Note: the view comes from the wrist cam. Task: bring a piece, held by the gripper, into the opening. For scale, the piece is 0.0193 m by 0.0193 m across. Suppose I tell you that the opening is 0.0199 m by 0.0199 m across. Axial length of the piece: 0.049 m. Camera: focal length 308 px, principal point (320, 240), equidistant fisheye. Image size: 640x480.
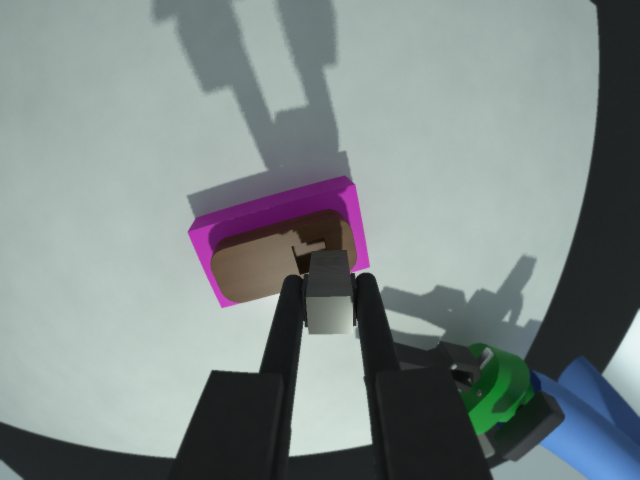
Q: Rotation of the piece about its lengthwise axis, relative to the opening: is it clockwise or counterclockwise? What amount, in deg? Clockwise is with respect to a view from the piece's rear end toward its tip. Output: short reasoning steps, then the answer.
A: Across its tip, its midline runs from (312, 266) to (346, 265)
Matched to the opening, that would run from (313, 269) to (346, 262)
So it's rolled about 11° clockwise
Answer: clockwise, 11°
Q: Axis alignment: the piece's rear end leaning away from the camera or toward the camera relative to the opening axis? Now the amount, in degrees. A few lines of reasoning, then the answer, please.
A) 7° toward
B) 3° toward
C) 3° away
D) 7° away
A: Tip at (329, 266)
30 mm back along its center line: (329, 293)
If it were straight, that would be at (341, 296)
The difference has a component of 6.0 px toward the camera
At about 1.68 px/mm, that's 6.0 / 1.68 = 3.6 mm
Its rear end leans asin(3.6 / 30) = 7° that way, so its tip points away from the camera
Answer: A
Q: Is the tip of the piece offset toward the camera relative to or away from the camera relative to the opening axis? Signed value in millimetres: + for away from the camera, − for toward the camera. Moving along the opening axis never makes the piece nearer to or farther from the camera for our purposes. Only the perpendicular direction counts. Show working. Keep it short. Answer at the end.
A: Tip at (329, 266), opening at (311, 256)
Gap along the axis ≈ 10.9 mm
Pushed straight in, it lands at (326, 257)
Its miss has a component of 5.6 px away from the camera
Scale that way ≈ 1.48 px/mm
Offset = 5.6 / 1.48 = 3.8 mm
Answer: 3.8
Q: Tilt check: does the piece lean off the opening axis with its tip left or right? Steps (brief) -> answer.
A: Tip at (329, 266)
30 mm back along its center line: (329, 293)
If it were straight, that would be at (341, 296)
The difference has a component of 10.2 px left
At about 2.1 px/mm, that's 10.2 / 2.1 = 4.9 mm
Its rear end leans asin(4.9 / 30) = 9° that way, so its tip points right
Answer: right
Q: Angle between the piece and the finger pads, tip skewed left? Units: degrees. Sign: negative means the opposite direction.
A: 0
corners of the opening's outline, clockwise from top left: (291, 246), (324, 237), (331, 266), (299, 275)
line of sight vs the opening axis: 28°
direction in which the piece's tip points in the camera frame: [0.03, -0.35, 0.94]
